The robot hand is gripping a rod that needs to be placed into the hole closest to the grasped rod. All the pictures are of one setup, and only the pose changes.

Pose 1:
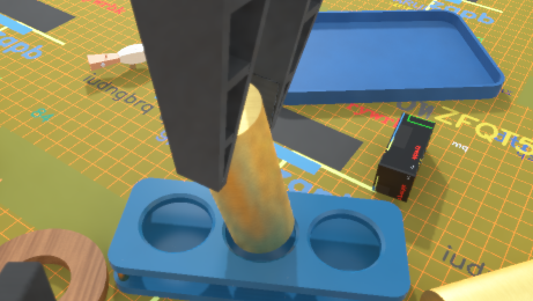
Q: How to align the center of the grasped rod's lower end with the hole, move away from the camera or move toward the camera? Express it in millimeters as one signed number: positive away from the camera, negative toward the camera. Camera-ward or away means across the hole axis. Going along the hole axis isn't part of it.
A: -0.4
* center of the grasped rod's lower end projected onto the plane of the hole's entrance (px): (261, 229)
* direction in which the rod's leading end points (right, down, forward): [0.19, 0.61, 0.77]

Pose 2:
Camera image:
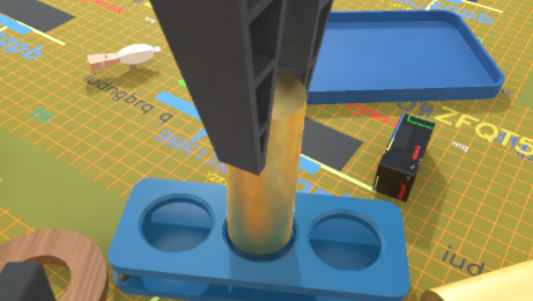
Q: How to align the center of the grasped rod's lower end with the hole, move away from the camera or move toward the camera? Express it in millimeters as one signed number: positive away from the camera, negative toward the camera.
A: -1.1
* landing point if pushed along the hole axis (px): (259, 228)
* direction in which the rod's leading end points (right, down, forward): [-0.03, 0.72, 0.70]
